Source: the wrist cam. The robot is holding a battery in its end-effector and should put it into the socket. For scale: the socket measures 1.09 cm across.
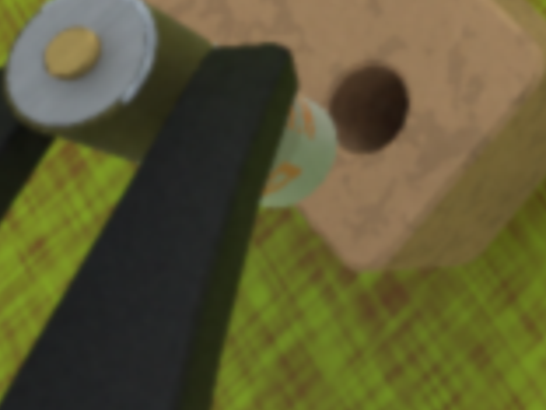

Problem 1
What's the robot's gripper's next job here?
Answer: Tilt the battery's tail end 7° down in the image and 7° away from the camera, pivoting on its tip. Move the battery 5.9 mm up in the image and 7.2 mm away from the camera. Then slide it straight in.
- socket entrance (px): [365, 109]
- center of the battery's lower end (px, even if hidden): [286, 152]
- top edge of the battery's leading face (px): [303, 102]
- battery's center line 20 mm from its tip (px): [209, 117]
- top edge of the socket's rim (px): [377, 65]
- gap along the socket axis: 30.0 mm
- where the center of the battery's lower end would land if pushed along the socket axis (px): [405, 166]
